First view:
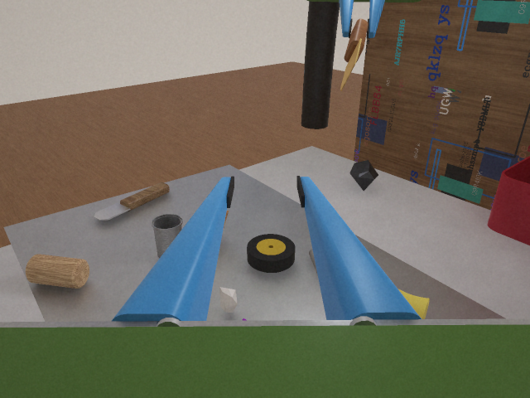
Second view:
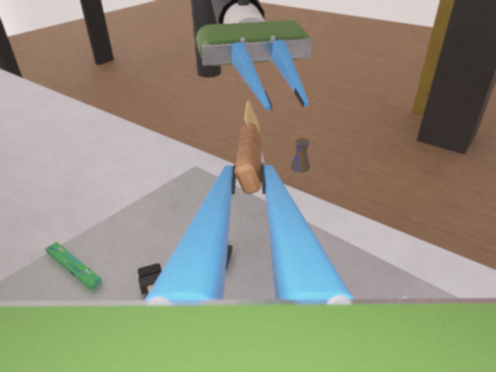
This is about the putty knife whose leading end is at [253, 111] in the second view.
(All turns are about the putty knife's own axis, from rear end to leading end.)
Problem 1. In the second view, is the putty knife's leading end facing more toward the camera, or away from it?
Away

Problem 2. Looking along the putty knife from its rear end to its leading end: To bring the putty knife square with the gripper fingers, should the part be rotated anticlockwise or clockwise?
Clockwise

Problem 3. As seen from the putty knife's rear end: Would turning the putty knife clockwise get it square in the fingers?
Yes

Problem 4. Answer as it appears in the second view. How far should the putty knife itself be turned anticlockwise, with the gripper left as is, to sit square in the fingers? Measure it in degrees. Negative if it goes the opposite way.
-22
